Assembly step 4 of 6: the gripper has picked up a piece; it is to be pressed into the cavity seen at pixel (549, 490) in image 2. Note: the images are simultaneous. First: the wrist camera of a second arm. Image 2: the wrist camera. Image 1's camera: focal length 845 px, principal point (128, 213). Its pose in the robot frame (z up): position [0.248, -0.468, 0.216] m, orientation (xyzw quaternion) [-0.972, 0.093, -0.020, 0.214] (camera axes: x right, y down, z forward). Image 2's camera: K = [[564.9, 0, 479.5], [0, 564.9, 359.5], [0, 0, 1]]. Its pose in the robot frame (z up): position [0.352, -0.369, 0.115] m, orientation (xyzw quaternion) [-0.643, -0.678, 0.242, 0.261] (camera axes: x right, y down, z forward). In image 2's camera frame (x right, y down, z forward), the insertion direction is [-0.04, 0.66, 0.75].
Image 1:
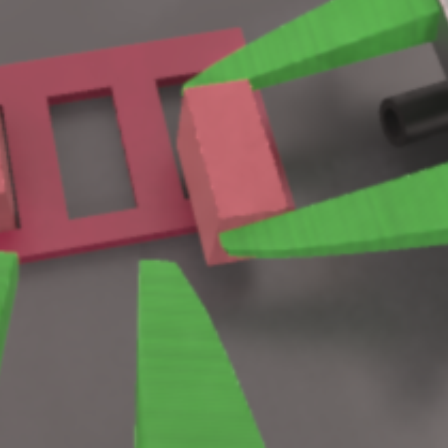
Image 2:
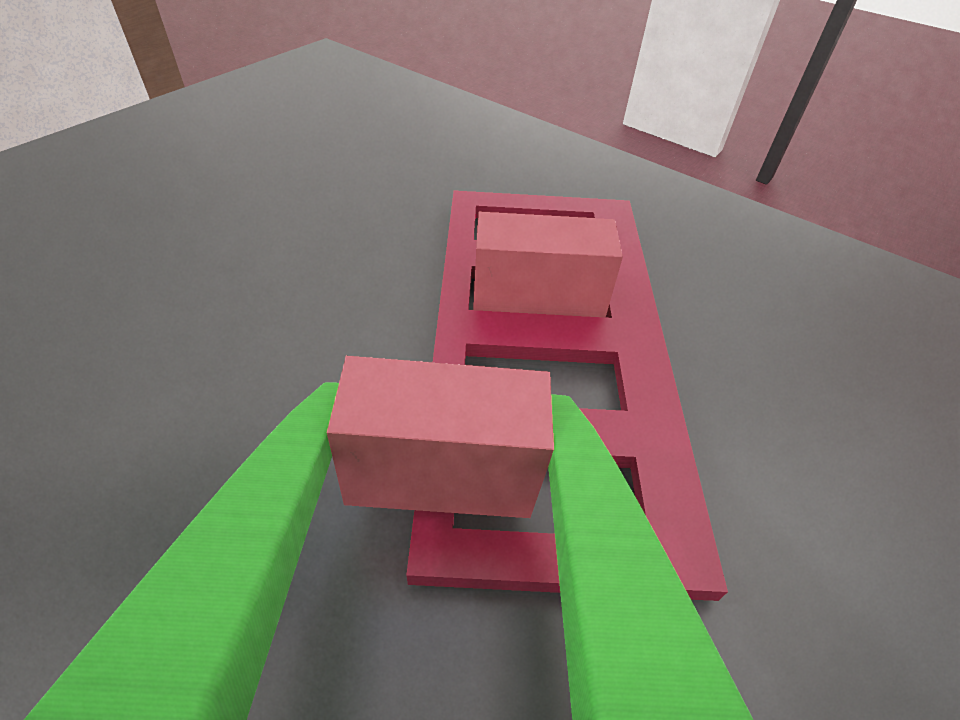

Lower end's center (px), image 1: (221, 198)
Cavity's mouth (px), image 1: (202, 131)
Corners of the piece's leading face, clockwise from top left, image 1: (176, 145), (233, 136), (269, 255), (207, 266)
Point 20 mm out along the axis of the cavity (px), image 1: (208, 93)
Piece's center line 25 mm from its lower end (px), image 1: (233, 150)
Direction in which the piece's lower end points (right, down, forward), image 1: [-0.02, 0.46, 0.89]
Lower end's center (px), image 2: (441, 475)
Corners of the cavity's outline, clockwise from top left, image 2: (458, 447), (635, 456), (649, 538), (452, 528)
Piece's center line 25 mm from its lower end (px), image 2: (444, 406)
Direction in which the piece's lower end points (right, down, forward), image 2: [-0.08, 0.64, 0.77]
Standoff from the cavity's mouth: 3.5 mm
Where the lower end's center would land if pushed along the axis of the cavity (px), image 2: (441, 483)
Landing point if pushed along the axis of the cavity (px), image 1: (220, 204)
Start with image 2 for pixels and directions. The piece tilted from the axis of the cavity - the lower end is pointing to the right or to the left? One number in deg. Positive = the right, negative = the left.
-2.4
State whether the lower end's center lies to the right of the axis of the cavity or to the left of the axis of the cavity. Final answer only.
Left
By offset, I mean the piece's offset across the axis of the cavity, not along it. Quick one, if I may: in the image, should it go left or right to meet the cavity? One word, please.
right
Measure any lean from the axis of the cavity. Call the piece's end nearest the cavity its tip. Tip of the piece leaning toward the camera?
No
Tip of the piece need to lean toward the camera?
Yes
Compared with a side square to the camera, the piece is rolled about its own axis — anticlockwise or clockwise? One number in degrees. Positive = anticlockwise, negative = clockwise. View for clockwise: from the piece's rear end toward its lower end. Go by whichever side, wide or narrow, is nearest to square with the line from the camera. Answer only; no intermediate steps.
-1.9
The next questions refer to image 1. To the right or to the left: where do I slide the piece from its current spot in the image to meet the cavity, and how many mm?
To the left, 8.6 mm
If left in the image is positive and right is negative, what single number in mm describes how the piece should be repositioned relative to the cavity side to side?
+8.6 mm
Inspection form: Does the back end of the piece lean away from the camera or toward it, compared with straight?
The back end leans 2.7° away from the camera.
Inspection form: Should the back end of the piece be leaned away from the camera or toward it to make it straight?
The back end should be leaned 2.7° toward the camera.
